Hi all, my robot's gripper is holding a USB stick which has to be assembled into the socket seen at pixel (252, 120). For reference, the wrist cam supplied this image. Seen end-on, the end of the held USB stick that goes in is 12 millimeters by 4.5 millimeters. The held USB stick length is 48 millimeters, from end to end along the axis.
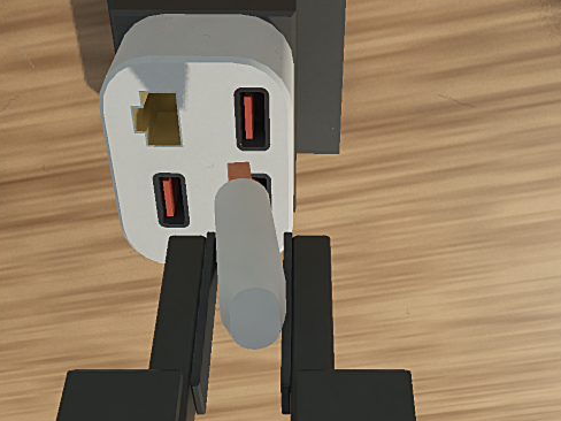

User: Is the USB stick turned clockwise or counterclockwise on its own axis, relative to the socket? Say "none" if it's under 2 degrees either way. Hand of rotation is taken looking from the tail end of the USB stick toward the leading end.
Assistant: none
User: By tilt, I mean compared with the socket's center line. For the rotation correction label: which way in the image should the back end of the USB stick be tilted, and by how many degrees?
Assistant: Left, 5.4°
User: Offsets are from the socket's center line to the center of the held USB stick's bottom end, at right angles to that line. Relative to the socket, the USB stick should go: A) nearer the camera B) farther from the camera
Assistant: A
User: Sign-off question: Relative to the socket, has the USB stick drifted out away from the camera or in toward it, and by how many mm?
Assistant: Out away from the camera, 9.1 mm
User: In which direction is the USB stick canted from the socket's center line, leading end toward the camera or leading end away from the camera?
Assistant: away
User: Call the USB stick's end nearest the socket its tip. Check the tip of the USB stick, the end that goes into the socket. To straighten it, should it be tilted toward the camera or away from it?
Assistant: Toward the camera
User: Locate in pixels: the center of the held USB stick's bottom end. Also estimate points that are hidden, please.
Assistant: (239, 189)
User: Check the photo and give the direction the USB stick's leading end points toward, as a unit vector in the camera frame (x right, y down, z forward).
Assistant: [-0.12, -0.50, 0.86]
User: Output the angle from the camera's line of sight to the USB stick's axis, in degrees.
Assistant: 23.8
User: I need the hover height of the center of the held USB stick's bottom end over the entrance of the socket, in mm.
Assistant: 12.9
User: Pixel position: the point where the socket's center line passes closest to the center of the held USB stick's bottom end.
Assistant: (249, 151)
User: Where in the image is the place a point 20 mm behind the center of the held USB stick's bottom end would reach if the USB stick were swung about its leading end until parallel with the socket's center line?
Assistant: (232, 248)
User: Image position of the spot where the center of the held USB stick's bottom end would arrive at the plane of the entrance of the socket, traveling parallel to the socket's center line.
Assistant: (243, 157)
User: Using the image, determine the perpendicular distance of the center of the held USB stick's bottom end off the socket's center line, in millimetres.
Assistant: 9.1
